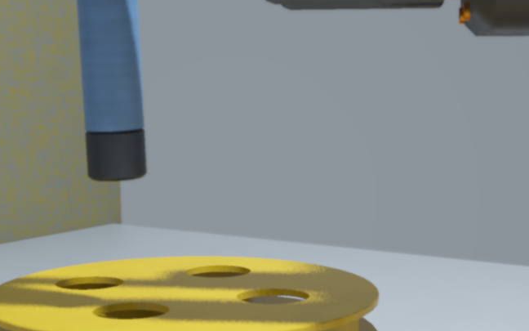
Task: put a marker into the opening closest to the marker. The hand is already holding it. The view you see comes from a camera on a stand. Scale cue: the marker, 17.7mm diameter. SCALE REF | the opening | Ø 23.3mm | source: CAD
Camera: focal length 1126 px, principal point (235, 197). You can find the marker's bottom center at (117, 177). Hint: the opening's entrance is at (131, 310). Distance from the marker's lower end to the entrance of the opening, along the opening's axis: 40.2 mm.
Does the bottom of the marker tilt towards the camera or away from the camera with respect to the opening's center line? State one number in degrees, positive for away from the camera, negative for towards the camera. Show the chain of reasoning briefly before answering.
If it were straight, the marker would be seen about 84° from end-on
It's seen about 82° from end-on
Its top leans 84 - 82 = 2° towards the camera, so its bottom points away from the camera
Final answer: 2
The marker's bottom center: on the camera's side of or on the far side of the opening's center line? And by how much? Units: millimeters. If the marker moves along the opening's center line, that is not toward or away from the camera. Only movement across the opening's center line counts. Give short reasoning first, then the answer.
Bottom at (117, 177), opening at (131, 310)
Gap along the axis ≈ 40.2 mm
Pushed straight in, it lands at (121, 309)
Its miss has a component of 1.7 px away from the camera
Scale that way ≈ 0.72 px/mm
Offset = 1.7 / 0.72 = 2.4 mm
Final answer: 2.4 mm to the far side
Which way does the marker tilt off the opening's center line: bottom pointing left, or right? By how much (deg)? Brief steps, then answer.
Bottom at (117, 177)
30 mm back along its center line: (111, 76)
If it were straight, that would be at (114, 76)
The difference has a component of 3.2 px left
At about 3.4 px/mm, that's 3.2 / 3.4 = 0.9 mm
Its top leans asin(0.9 / 30) = 2° that way, so its bottom points right
Final answer: 2 deg right
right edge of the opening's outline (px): (169, 309)
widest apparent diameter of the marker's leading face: 52 px
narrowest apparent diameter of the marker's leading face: 7 px
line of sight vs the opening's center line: 77 deg
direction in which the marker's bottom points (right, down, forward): [0.04, 0.99, 0.16]
